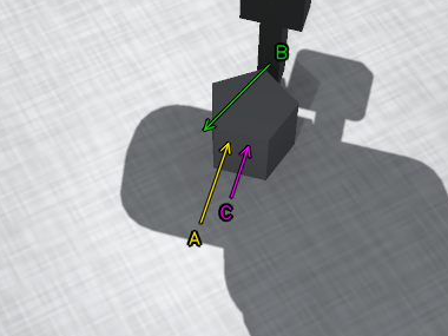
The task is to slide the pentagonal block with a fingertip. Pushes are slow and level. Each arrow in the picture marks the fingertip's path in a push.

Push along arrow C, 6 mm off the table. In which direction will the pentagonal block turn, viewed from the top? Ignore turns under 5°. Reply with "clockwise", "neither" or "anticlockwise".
neither
